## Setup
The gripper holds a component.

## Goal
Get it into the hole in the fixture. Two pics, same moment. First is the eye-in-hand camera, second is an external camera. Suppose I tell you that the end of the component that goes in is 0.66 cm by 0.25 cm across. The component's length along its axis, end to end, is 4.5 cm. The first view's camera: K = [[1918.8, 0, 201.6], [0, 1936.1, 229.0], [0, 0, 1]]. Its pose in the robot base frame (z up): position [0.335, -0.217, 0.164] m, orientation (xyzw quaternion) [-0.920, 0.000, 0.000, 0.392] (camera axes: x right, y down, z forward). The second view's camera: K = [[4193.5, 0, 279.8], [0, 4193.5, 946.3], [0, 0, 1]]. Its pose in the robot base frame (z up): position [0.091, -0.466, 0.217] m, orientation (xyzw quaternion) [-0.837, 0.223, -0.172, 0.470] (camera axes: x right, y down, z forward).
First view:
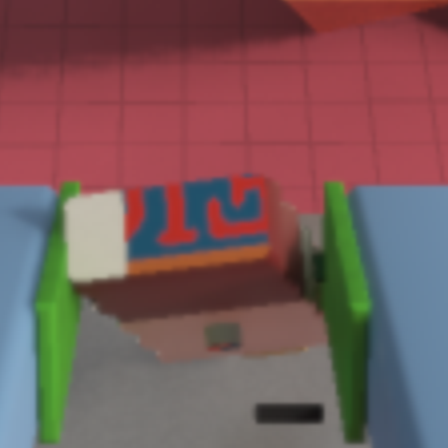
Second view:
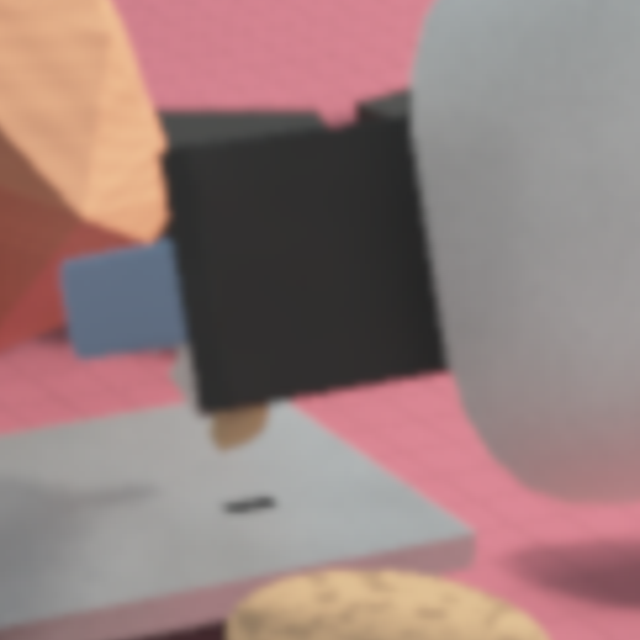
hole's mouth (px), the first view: (289, 413)
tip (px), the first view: (278, 347)
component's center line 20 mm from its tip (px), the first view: (235, 301)
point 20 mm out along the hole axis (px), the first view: (295, 274)
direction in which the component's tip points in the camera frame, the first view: [0.23, 0.26, 0.94]
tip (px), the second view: (234, 442)
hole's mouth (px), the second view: (249, 505)
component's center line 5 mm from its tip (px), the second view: (239, 418)
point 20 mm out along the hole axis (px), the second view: (262, 346)
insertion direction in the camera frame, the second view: [-0.08, 0.86, 0.50]
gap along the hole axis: 7.3 mm
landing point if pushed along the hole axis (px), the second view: (229, 499)
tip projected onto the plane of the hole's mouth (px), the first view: (276, 395)
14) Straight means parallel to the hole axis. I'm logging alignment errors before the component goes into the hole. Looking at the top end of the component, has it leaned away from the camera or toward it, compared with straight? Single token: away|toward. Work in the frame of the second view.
toward
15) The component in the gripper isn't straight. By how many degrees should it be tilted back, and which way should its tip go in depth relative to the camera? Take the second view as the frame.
33°, tip toward the camera
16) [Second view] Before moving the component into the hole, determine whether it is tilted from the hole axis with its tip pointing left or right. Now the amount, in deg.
5° left
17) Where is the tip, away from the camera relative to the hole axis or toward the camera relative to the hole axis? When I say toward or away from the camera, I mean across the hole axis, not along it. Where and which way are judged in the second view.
away
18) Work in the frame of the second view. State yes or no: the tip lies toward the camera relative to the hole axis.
no
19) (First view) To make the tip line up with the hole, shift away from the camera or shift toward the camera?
toward
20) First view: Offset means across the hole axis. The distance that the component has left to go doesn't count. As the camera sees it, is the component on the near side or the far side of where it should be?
the far side
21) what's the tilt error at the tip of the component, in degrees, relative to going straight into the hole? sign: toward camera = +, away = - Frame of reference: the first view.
-31°
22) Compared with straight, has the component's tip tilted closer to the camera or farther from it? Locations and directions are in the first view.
Farther from the camera.
